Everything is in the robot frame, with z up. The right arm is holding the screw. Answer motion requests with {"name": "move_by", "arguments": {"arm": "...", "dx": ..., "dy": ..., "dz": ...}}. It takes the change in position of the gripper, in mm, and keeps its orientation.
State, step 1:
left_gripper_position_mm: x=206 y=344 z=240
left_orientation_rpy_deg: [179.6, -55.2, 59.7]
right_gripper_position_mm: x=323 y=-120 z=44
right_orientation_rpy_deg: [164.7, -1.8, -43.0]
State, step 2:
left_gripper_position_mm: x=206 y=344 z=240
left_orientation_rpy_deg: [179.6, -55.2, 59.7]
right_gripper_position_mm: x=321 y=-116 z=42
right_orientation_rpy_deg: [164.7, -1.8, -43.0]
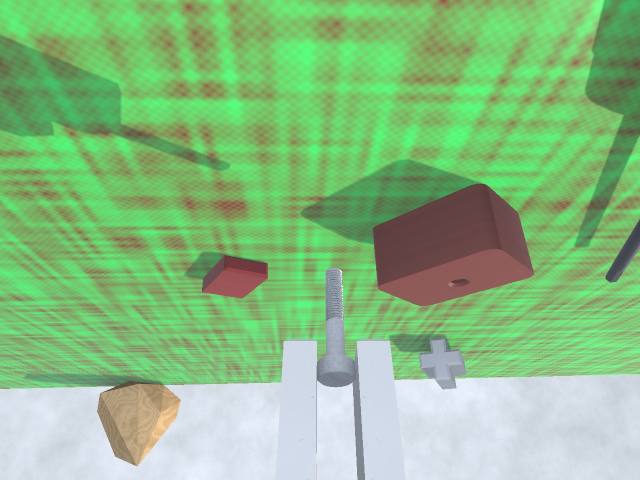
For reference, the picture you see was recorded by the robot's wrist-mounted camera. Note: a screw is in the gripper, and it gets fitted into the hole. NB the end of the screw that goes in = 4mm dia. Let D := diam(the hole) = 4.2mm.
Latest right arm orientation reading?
[164.7, -1.8, -43.0]
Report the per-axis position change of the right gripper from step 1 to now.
x=-2 y=4 z=-2
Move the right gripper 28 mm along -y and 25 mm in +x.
{"name": "move_by", "arguments": {"arm": "right", "dx": 25, "dy": -28, "dz": 0}}
